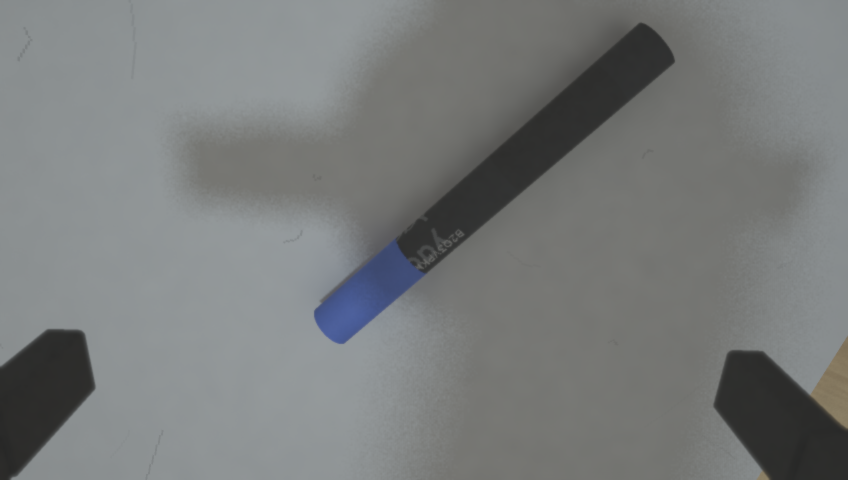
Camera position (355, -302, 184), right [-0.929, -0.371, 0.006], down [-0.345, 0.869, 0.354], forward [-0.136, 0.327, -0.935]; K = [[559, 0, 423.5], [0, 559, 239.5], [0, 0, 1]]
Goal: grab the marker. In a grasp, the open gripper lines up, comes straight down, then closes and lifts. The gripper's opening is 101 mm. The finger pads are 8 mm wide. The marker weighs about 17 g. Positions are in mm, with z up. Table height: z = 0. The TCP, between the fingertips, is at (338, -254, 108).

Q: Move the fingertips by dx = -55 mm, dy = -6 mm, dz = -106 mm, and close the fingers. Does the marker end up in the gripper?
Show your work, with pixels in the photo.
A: Open fingertips: (424, 225) and (712, 235)
Their height above the table: 2 mm
Way in: a finger hits the marker at (422, 254).
Answer: No

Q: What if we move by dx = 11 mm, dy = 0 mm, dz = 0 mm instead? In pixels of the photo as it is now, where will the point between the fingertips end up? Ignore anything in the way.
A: (345, 348)

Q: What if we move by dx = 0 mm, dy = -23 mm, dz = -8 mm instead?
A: (461, 225)

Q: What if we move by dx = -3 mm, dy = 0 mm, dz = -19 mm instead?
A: (427, 319)

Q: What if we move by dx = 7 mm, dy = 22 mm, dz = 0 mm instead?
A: (323, 458)
